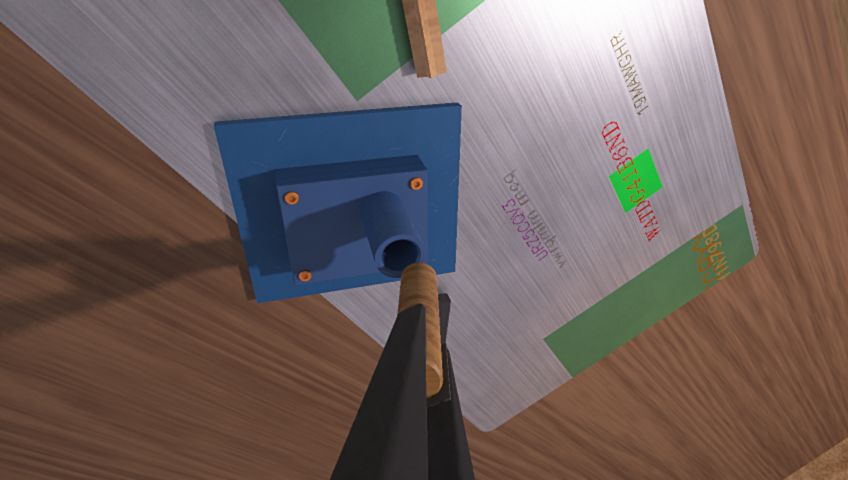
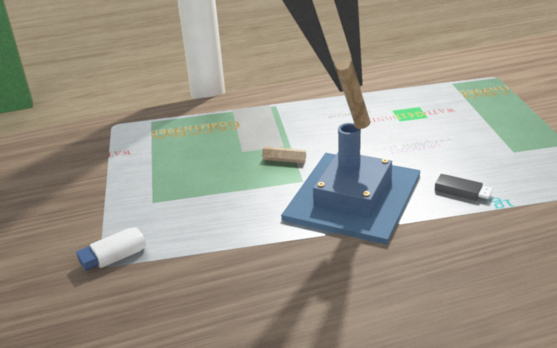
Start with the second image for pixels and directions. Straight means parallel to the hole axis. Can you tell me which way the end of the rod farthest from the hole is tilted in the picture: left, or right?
Left
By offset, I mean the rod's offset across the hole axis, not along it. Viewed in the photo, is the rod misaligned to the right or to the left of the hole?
Right
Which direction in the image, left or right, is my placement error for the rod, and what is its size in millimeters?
Right, 11.5 mm
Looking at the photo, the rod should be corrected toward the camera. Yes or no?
Yes
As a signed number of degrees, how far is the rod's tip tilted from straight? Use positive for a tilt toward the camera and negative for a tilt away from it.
-11°
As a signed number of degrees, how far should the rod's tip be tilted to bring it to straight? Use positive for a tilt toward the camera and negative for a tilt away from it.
+11°
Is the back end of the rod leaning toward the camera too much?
Yes
